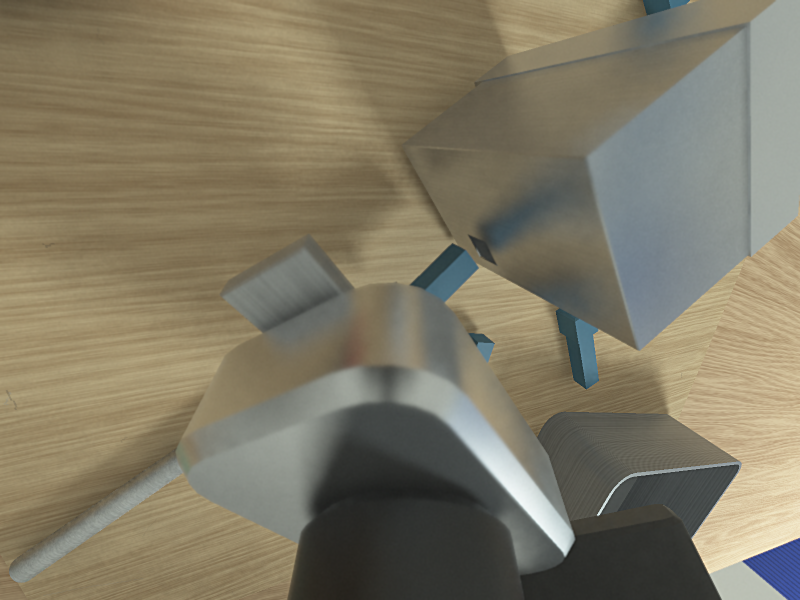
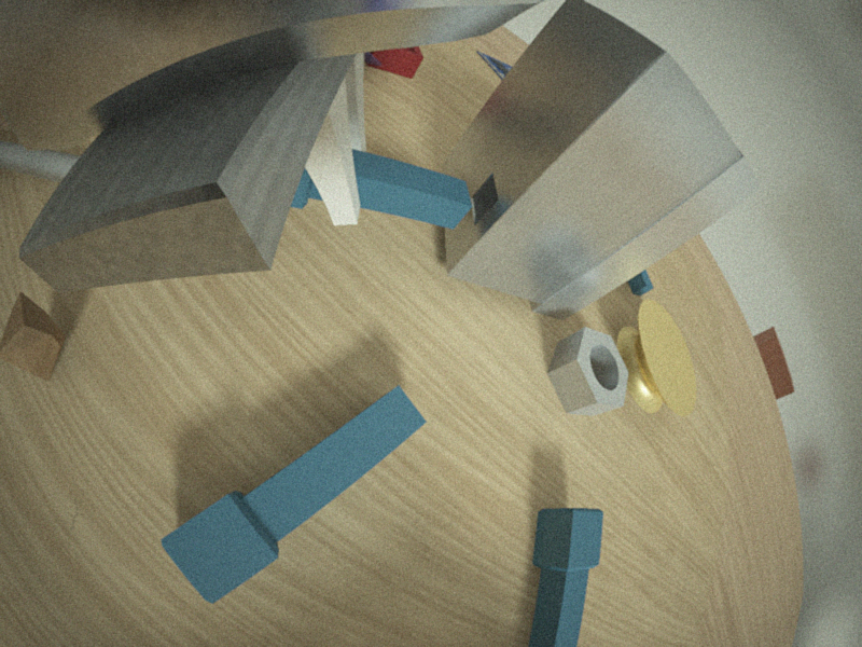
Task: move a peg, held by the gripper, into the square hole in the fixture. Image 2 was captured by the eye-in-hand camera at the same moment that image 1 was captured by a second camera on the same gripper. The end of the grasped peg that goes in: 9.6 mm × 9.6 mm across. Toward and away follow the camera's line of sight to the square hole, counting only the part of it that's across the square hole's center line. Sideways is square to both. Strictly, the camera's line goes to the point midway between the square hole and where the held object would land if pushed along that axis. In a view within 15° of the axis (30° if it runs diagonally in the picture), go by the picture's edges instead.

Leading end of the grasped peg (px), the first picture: (465, 255)
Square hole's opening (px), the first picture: (482, 249)
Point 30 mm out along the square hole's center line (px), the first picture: (416, 304)
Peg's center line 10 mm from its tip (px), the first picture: (445, 274)
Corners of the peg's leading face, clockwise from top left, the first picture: (452, 242), (465, 249), (479, 268), (465, 260)
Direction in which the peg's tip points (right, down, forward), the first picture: [0.71, -0.70, 0.01]
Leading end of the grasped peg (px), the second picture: (459, 205)
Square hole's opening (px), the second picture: (483, 198)
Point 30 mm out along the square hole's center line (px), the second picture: (375, 158)
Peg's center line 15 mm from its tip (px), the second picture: (407, 190)
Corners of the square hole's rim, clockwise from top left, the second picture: (492, 173), (497, 199), (475, 224), (471, 198)
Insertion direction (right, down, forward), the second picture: [0.89, 0.19, 0.40]
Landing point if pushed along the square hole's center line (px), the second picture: (474, 210)
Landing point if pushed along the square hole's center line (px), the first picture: (475, 247)

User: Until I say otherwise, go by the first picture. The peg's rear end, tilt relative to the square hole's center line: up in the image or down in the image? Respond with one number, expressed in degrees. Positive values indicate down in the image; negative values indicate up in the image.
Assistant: +5

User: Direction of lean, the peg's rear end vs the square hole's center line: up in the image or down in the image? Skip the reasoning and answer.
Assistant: Down

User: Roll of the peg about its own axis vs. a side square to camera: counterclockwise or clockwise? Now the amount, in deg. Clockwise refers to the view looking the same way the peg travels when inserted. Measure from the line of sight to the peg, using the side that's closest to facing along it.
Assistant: 34 degrees clockwise

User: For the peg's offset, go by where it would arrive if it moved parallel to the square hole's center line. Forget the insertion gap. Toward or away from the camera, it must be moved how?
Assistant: Toward the camera

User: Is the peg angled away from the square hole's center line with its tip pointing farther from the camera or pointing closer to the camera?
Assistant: Closer

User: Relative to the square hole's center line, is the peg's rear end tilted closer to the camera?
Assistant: No

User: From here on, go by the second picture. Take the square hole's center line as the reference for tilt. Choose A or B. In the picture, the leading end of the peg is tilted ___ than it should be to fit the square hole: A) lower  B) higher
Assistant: B

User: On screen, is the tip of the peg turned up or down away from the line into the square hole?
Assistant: up
